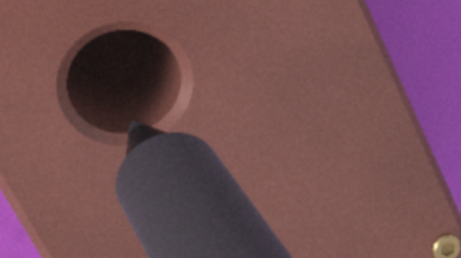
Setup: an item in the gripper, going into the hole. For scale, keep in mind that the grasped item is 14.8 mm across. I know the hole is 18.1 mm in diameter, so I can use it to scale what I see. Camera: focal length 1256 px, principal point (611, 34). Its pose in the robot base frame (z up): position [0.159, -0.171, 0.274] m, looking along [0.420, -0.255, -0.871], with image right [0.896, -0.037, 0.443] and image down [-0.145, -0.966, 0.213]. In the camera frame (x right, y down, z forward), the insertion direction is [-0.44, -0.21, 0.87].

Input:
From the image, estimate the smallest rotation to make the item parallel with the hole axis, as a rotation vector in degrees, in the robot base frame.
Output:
[-8, -6, 0]
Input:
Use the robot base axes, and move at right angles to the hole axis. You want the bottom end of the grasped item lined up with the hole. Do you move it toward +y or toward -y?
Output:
+y
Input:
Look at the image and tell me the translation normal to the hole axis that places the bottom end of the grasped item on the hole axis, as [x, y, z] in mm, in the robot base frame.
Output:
[0.6, 3.0, 0.0]
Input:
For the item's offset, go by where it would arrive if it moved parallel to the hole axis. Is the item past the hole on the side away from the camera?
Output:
Yes
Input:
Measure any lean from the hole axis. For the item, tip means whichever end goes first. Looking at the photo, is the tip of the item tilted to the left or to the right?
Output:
To the left.
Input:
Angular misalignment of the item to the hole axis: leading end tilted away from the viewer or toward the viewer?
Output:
toward
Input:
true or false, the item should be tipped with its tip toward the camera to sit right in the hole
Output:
false
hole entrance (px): (126, 84)
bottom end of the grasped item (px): (134, 125)
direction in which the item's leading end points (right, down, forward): [-0.54, -0.33, 0.77]
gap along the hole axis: 0.0141 m
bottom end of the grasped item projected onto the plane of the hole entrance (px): (124, 101)
